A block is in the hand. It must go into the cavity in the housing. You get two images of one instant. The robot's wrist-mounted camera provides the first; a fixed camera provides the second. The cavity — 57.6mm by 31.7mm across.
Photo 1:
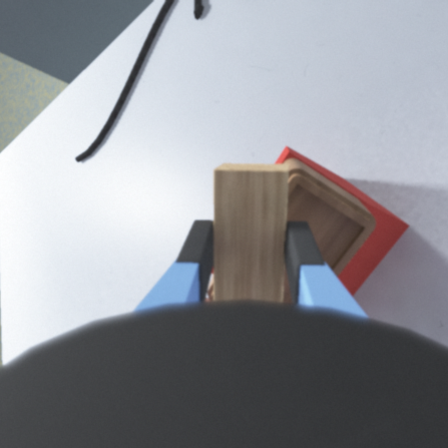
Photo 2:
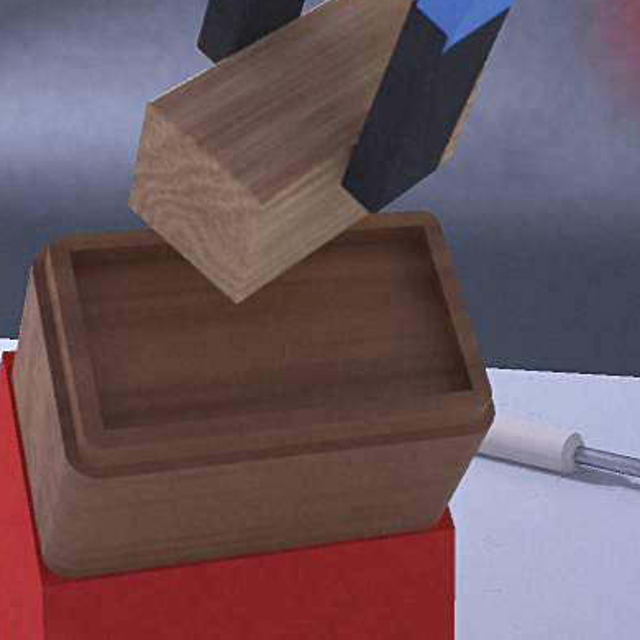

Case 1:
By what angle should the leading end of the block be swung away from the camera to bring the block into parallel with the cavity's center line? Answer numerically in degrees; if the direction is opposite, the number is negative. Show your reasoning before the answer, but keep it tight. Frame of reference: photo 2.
If it were straight, the block would be seen about 39° from end-on
It's seen about 42° from end-on
Its rear end leans 42 - 39 = 3° further from the camera, so its leading end points nearer to the camera
Answer: 3

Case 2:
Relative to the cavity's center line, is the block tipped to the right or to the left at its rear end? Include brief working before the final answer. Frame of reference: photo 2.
Leading end at [296, 180]
20 mm back along its center line: [320, 95]
If it were straight, that would be at [323, 102]
The difference has a component of 4.7 px to the left
At about 6.69 px/mm, that's 4.7 / 6.69 = 0.7 mm
Its rear end leans asin(0.7 / 20) = 2° that way, so its leading end points to the right
Answer: left

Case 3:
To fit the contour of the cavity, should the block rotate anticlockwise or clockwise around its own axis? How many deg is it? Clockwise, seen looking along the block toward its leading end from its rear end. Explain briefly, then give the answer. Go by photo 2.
Across its leading end, its midline runs from [243, 135] to [349, 227]
Matched to the cavity, that would run from [279, 125] to [314, 239]
So it's rolled about 32° anticlockwise
Answer: clockwise, 32 deg

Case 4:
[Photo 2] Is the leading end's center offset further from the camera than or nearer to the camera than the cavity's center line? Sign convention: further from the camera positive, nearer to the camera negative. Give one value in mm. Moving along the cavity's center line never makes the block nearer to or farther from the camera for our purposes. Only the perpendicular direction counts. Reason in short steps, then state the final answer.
Photo 2: leading end at [296, 180], cavity at [274, 321]
Photo 1: leading end at [254, 230], cavity at [288, 265]
Let g be the gap along the axis, d the offset away from photo 2's camera, and s the offset to the right in photo 2
s ≈ -3.9 mm
In photo 2 it looks 22.0 mm out along the axis: 0.57 g + 0.82 d + 0.01 s = 22.0
In photo 1 it looks -14.7 mm out along the axis: 0.33 g - 0.89 d - 0.32 s = -14.7
Solving: g = 8.4 mm, d = 21.0 mm
Answer: 21.0

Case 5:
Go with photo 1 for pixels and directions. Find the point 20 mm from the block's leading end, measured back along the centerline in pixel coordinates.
[249, 243]

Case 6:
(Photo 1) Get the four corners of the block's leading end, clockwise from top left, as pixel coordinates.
[223, 162], [289, 163], [283, 293], [223, 290]

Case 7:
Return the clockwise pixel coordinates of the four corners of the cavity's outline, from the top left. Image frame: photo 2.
[69, 250], [423, 225], [473, 390], [104, 430]

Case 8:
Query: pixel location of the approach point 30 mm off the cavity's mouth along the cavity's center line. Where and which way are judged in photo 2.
[314, 208]

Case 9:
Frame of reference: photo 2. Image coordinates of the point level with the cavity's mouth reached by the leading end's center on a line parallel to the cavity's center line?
[286, 210]

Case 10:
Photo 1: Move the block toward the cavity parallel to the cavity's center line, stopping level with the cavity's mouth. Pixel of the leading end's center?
[254, 224]
